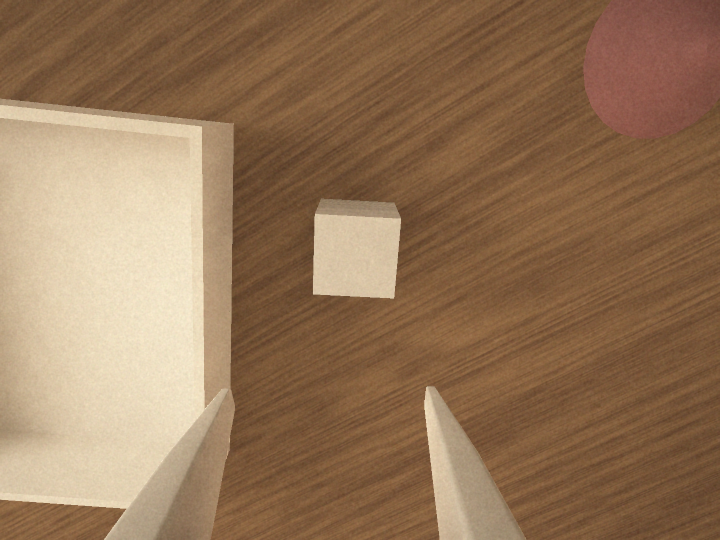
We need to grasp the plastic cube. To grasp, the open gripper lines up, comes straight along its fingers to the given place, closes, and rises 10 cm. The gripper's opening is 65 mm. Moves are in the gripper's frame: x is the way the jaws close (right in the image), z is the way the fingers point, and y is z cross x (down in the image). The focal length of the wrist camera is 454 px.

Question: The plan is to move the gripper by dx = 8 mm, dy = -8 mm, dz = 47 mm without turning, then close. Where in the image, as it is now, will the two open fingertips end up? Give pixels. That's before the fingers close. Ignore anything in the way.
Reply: [274, 295] and [431, 293]

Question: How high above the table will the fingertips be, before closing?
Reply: 21 mm

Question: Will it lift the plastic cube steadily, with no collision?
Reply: No.

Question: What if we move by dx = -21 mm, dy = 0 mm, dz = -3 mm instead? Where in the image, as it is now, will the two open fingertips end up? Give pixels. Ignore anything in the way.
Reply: [166, 406] and [362, 404]
